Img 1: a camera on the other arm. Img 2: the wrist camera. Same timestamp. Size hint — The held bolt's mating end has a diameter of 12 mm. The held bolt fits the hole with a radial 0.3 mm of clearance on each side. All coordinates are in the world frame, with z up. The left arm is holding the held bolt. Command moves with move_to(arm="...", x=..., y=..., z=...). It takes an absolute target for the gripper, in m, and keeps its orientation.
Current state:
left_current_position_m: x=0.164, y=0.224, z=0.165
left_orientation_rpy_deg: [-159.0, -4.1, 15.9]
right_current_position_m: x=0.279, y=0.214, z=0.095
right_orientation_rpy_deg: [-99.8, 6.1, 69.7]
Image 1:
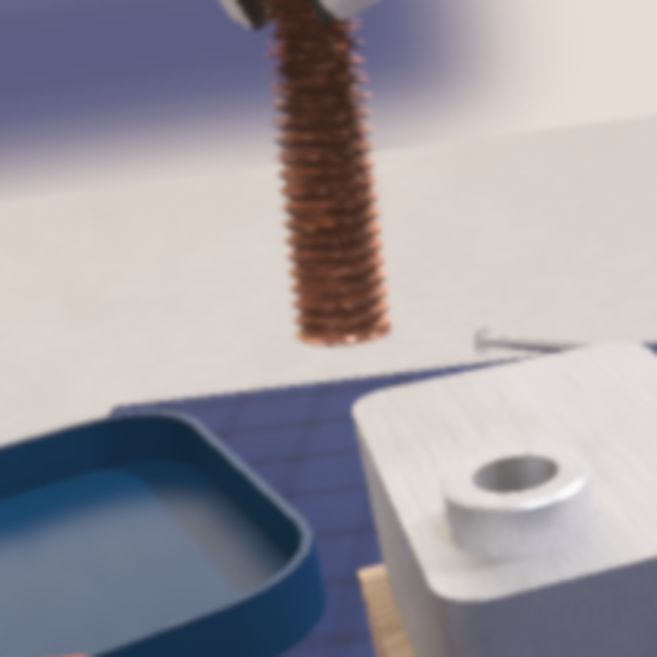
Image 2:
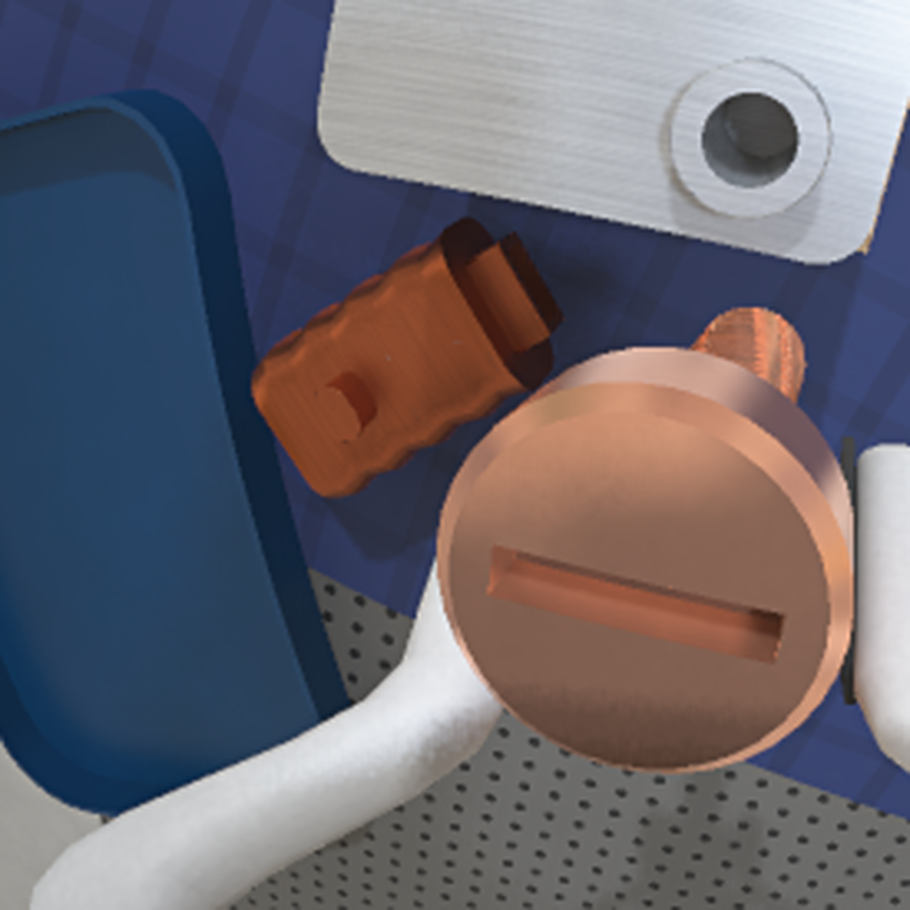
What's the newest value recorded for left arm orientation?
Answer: [-159.0, -4.1, 15.9]

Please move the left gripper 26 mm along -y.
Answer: move_to(arm="left", x=0.164, y=0.198, z=0.165)

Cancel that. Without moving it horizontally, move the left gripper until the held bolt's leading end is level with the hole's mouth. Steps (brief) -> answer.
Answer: Now at x=0.164, y=0.224, z=0.165
Move by x=0.000, y=0.000, z=-0.027
x: 0.164 + 0.000 = 0.164
y: 0.224 + 0.000 = 0.224
z: 0.165 - 0.027 = 0.138
=> move_to(arm="left", x=0.164, y=0.224, z=0.138)
